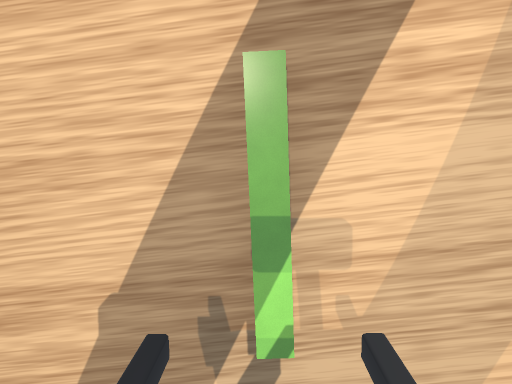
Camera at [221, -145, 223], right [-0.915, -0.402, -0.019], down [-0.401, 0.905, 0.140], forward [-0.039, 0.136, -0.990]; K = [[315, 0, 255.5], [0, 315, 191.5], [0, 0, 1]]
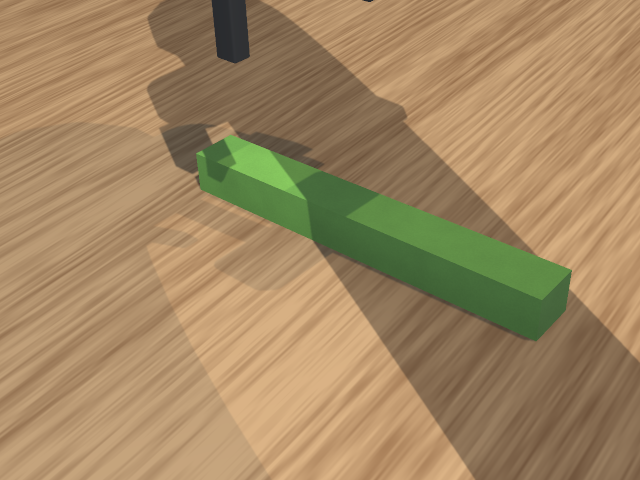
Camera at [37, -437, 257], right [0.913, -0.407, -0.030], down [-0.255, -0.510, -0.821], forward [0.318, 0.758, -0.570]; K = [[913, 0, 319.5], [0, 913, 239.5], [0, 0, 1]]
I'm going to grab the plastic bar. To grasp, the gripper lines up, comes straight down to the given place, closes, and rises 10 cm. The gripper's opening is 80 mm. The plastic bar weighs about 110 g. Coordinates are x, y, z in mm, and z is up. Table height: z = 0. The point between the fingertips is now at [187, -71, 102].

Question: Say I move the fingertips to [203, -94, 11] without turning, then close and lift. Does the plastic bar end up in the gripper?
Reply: Yes.

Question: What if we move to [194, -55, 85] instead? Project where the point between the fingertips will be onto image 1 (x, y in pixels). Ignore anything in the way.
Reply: [238, 345]

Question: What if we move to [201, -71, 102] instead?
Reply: [234, 334]

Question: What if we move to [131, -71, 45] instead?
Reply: [349, 323]

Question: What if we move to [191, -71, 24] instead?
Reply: [258, 270]

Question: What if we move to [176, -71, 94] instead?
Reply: [287, 345]

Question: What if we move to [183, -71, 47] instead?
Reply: [270, 291]

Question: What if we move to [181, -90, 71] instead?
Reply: [291, 280]
